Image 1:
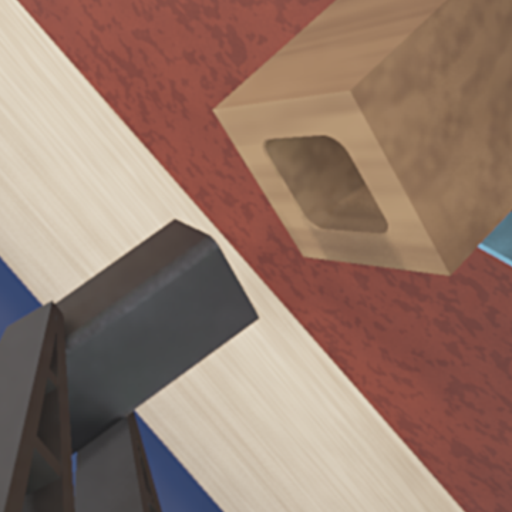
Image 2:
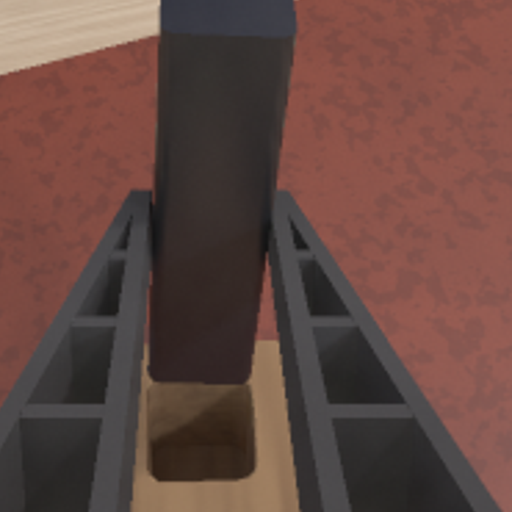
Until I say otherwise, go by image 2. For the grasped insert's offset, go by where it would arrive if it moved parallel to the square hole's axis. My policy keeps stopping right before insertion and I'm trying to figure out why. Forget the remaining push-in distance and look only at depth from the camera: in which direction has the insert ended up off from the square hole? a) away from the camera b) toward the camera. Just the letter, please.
a
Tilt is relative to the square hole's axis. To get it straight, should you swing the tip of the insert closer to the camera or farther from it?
farther
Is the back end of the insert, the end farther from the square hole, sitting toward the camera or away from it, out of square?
Away from it
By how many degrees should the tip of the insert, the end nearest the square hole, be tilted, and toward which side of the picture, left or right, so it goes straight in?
3° to the right
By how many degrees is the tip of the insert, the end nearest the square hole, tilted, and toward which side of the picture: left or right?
3° to the left
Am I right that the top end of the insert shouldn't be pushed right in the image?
Yes
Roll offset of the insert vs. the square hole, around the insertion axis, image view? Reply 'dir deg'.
cw 2
